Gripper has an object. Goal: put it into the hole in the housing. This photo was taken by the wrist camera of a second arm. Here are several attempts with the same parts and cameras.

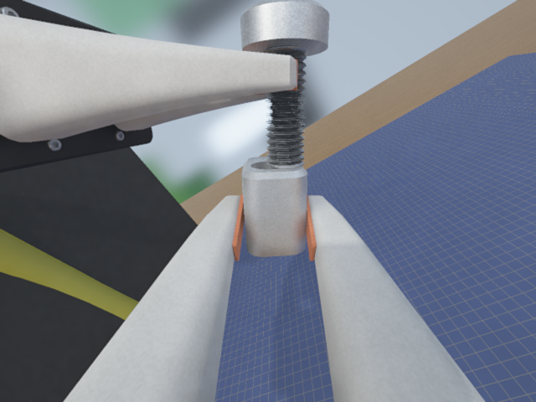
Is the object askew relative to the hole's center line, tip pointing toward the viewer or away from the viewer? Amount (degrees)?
0°
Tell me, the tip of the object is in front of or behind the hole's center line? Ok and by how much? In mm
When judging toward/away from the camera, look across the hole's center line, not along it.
In front, 0.9 mm
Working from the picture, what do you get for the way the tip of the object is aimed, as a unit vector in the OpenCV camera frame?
[0.02, 0.94, 0.34]

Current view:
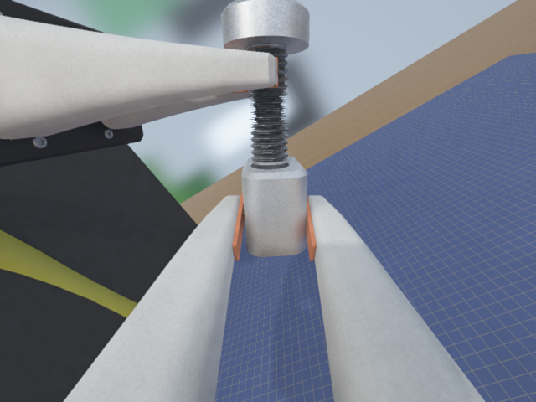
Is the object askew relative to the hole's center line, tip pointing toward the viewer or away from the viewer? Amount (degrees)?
0°
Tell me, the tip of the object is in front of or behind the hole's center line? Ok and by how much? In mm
0.0 mm
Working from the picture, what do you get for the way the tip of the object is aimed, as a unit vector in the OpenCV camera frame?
[0.02, 0.94, 0.34]

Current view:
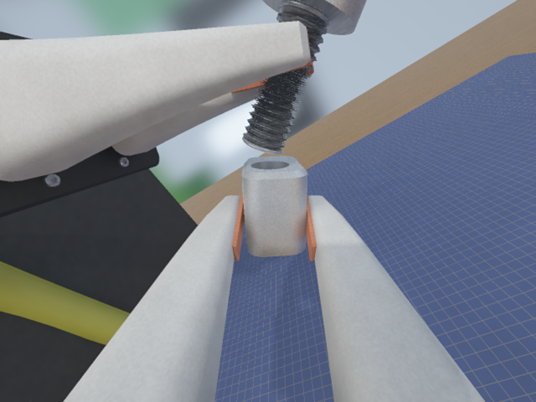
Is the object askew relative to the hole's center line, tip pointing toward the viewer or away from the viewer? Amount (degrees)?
Away, 6°
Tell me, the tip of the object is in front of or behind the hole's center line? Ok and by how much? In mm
In front, 11.5 mm
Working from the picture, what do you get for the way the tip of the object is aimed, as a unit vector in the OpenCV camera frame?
[-0.33, 0.86, 0.40]

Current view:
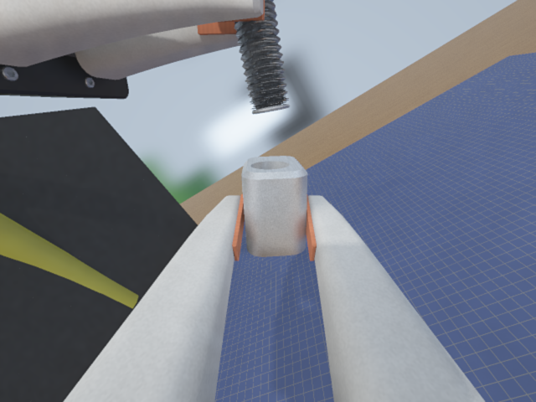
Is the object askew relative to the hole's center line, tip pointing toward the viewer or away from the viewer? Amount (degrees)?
Toward, 2°
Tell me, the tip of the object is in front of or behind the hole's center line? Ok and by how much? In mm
Behind, 1.7 mm
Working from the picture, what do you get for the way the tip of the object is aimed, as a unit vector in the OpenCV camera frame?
[0.18, 0.94, 0.30]

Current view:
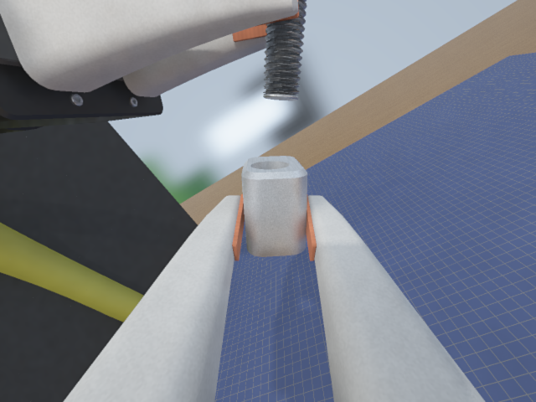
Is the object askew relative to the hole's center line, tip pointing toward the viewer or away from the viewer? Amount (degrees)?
Toward, 2°
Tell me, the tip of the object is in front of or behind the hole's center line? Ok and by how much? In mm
Behind, 12.5 mm
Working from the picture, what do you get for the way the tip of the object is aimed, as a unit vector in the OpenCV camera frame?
[-0.06, 0.95, 0.31]

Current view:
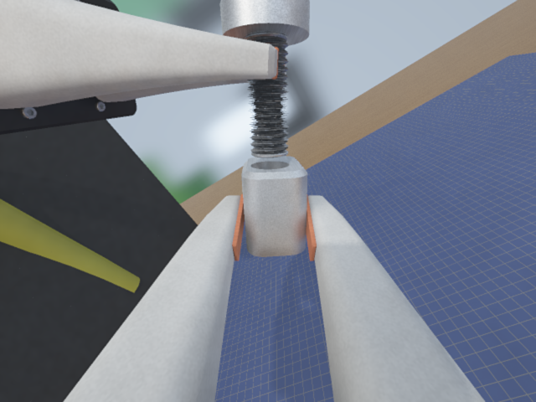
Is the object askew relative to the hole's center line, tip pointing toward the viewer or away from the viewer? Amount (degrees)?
0°
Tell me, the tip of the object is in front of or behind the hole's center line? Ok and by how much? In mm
0.0 mm
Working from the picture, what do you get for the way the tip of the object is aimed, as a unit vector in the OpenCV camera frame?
[0.02, 0.94, 0.34]

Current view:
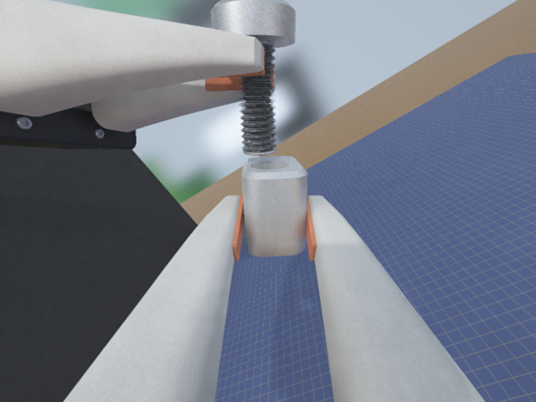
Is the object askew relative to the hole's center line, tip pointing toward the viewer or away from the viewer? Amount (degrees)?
Away, 4°
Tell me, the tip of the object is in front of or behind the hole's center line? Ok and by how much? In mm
Behind, 9.1 mm
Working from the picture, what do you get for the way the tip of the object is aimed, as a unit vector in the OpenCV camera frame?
[0.02, 0.91, 0.41]

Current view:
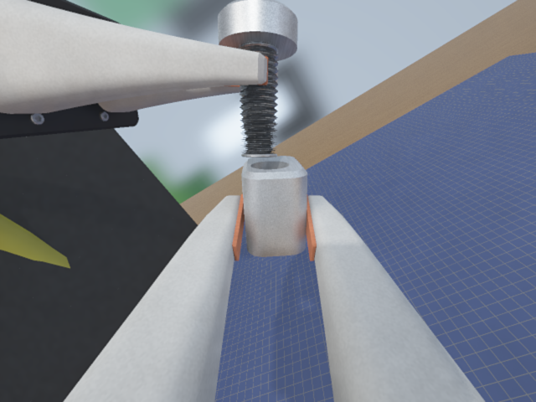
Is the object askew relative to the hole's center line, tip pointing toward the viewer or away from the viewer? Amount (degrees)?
Toward, 8°
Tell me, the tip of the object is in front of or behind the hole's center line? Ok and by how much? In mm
Behind, 3.1 mm
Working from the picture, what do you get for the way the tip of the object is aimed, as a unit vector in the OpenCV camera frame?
[0.00, 0.98, 0.21]
